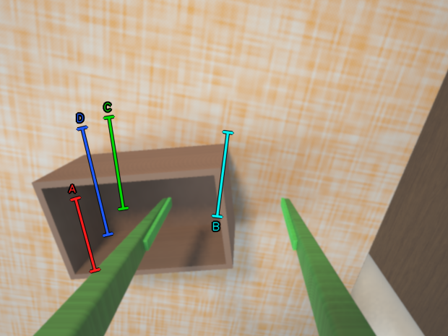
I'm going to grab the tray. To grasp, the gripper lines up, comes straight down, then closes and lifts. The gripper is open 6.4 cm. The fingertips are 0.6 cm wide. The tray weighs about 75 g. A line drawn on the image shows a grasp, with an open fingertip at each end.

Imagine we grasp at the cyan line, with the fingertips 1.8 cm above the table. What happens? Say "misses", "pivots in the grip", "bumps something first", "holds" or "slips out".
holds
